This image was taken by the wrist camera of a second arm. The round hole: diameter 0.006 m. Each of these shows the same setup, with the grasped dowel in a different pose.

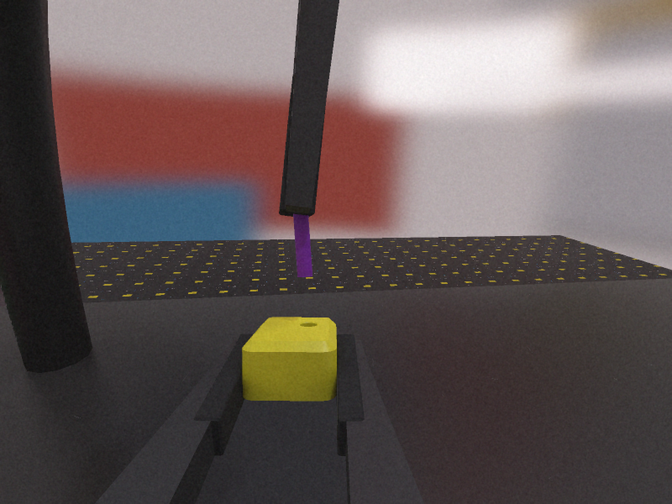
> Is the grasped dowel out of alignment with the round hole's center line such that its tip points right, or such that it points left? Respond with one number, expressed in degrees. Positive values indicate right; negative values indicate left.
4
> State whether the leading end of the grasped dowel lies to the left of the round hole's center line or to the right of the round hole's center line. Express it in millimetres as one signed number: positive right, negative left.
-1
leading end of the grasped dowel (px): [305, 276]

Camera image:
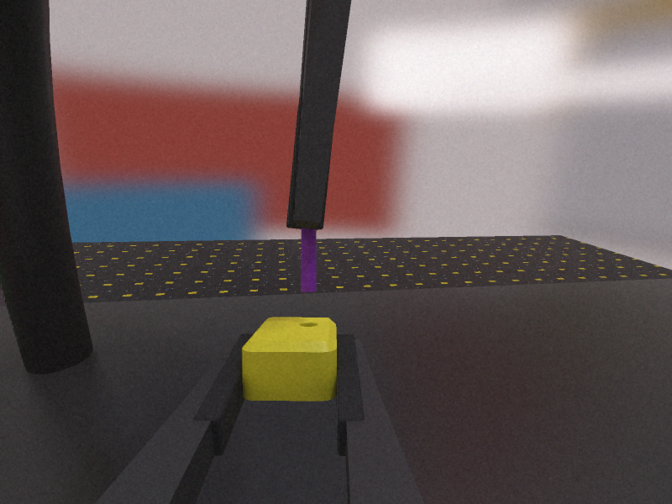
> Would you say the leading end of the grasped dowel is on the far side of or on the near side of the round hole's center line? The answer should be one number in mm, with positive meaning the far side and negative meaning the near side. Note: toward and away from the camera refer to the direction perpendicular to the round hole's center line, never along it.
0
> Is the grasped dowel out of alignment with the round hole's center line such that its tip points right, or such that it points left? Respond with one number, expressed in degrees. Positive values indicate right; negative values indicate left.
0
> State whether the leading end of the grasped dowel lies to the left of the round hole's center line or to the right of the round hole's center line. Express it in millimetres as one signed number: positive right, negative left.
0
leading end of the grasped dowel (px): [308, 290]

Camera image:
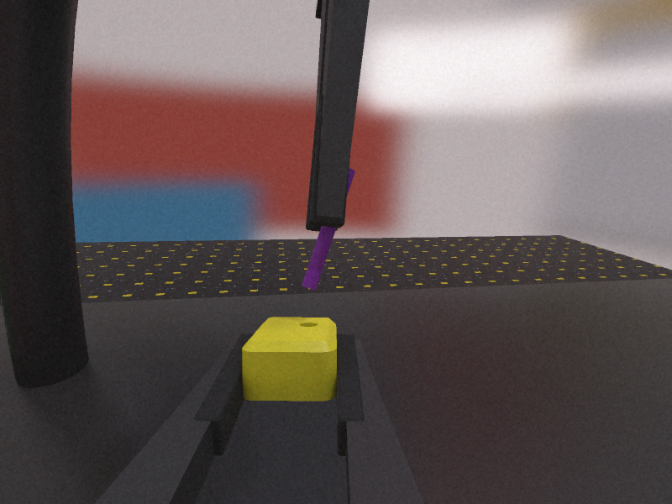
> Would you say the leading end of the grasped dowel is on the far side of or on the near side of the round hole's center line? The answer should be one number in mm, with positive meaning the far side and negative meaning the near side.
1
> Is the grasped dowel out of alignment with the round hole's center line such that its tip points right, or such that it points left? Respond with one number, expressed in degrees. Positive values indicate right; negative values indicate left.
-18
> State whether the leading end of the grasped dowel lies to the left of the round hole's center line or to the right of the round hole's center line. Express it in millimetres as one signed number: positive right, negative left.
0
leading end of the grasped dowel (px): [308, 287]

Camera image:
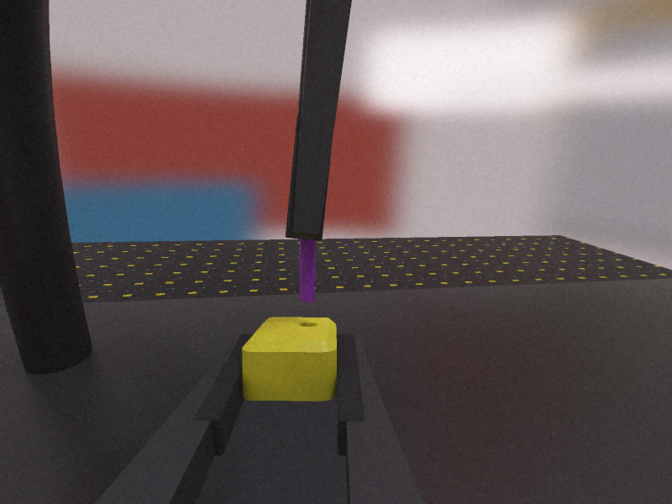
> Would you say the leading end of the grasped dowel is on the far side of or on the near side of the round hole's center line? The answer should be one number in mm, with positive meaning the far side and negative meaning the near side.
0
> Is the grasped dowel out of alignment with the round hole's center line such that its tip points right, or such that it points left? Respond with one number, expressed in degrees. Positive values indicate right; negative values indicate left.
0
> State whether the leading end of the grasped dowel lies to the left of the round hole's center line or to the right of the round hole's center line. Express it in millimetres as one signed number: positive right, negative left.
0
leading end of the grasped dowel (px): [307, 301]

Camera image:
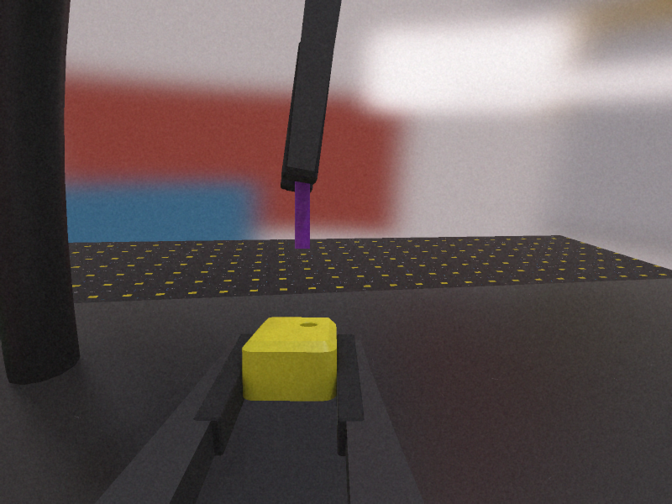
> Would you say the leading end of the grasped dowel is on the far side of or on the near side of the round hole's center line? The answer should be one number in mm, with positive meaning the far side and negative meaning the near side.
1
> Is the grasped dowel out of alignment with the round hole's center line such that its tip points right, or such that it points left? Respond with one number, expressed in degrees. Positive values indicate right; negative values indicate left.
0
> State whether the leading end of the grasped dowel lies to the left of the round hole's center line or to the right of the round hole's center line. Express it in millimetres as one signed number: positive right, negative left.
-2
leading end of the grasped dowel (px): [302, 248]

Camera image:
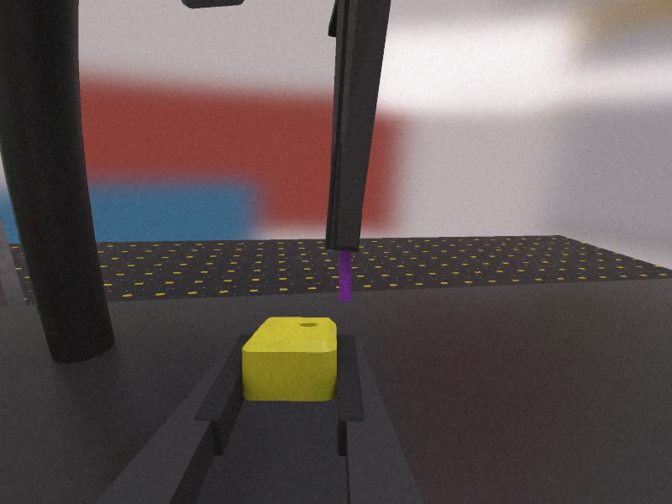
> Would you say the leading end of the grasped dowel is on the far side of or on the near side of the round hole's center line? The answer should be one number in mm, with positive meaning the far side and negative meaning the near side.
23
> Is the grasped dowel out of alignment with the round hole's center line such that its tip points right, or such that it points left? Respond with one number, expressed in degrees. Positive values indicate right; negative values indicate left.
-1
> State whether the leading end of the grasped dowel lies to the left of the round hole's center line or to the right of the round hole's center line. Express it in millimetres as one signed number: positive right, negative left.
13
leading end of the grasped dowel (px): [344, 301]

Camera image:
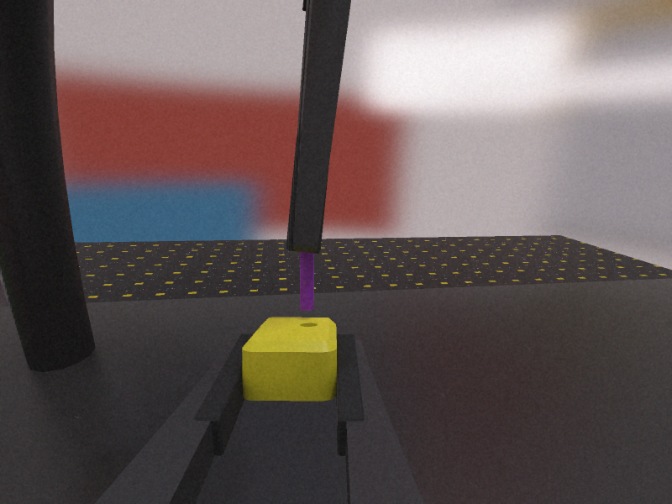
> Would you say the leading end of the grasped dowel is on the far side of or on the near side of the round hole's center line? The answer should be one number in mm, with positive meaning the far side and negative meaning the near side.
7
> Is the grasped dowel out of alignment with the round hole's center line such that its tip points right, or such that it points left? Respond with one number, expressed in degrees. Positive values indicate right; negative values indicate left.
0
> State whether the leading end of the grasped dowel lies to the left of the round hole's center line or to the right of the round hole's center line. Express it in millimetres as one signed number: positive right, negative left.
-1
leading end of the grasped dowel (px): [306, 309]

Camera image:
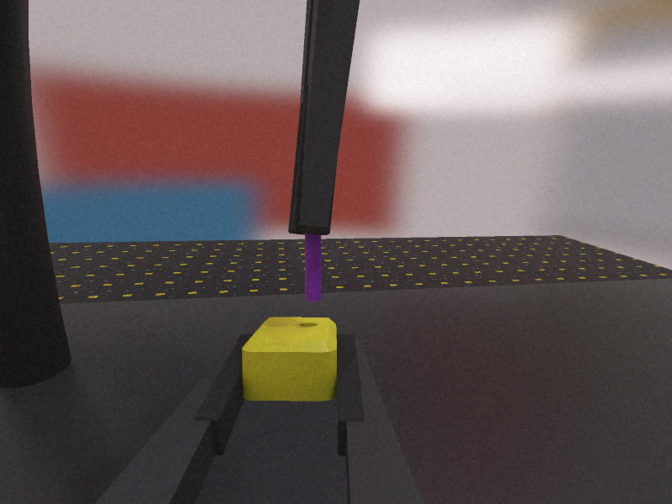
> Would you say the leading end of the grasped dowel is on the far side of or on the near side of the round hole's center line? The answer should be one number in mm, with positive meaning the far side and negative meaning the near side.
-7
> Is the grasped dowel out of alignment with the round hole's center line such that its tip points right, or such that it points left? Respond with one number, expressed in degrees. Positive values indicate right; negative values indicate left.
0
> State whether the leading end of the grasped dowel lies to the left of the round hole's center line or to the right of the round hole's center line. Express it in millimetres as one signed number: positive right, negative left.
1
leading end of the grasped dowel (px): [313, 300]
